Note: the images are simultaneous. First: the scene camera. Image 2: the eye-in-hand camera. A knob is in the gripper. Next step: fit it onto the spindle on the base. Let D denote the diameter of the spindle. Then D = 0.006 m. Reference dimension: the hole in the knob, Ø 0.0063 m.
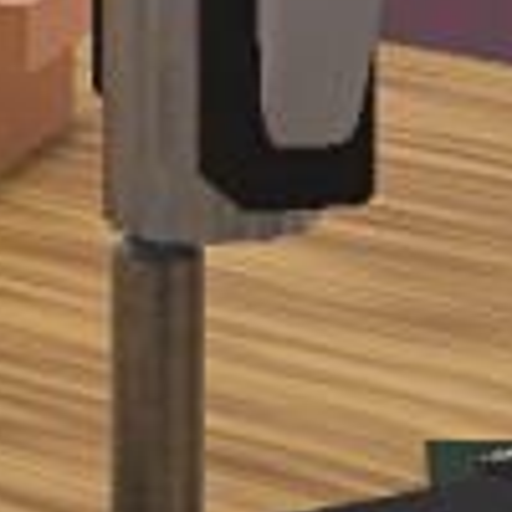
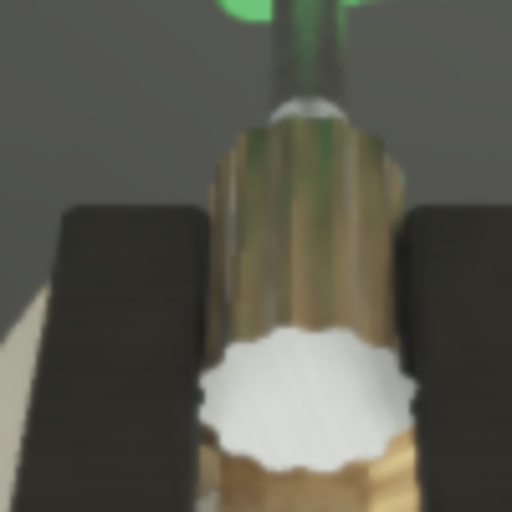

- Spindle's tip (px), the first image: (158, 237)
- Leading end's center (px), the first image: (211, 217)
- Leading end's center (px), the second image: (307, 183)
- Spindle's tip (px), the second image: (308, 138)
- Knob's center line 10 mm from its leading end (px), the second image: (307, 297)
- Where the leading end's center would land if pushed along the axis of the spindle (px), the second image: (307, 172)
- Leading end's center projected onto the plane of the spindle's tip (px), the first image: (211, 233)
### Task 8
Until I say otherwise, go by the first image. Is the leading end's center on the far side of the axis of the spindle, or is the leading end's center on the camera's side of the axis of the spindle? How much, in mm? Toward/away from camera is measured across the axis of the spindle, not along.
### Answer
0.9 mm to the far side
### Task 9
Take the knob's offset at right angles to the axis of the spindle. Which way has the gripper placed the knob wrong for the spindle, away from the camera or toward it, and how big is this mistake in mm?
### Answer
Away from the camera, 0.9 mm.
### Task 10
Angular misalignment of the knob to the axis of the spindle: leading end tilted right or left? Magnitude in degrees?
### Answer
0°
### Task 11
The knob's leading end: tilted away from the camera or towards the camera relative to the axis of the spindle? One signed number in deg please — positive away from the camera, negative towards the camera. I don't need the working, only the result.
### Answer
0
